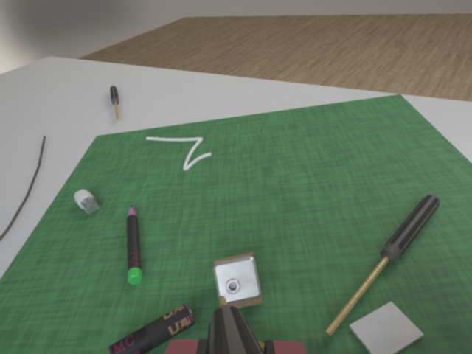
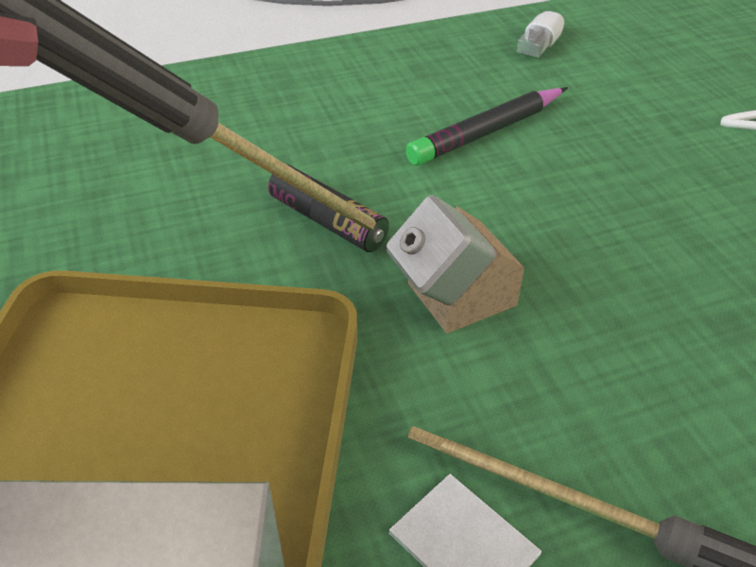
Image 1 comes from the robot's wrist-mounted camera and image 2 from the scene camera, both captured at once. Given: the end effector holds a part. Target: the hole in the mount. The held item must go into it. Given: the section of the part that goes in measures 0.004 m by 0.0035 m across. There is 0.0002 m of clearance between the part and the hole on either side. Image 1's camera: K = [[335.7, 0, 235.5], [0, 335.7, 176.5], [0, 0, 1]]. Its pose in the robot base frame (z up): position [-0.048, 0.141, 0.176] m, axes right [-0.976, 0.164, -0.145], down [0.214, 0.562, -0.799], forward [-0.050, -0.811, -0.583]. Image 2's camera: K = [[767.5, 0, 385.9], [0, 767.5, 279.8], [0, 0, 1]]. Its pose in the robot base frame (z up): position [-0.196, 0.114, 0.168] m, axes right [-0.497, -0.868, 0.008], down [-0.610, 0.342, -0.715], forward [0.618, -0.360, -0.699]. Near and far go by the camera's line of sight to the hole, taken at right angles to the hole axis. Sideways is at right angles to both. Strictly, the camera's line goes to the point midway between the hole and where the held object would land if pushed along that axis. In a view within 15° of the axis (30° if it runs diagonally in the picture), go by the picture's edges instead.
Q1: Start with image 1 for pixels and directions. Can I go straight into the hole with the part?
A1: No. Tilt the part's rear end 4 degrees left and 5 degrees toward the bottom of the picture, pivoting on its tip. Twist it 12 degrees counterclockwise, as seen from its rear end. Move the part 6 mm right and 5 mm toward the top of the picture. Then guide it straight in.
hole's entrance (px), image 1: [232, 286]
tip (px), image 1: [221, 299]
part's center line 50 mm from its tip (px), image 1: [224, 311]
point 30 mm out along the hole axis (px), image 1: [231, 296]
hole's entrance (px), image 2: [409, 239]
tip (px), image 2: [371, 224]
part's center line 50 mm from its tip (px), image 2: [264, 160]
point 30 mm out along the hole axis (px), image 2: [347, 205]
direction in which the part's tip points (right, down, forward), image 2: [0.53, 0.27, 0.80]
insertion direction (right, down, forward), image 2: [0.62, 0.28, 0.73]
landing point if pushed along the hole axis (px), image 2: [392, 235]
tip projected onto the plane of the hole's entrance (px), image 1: [222, 295]
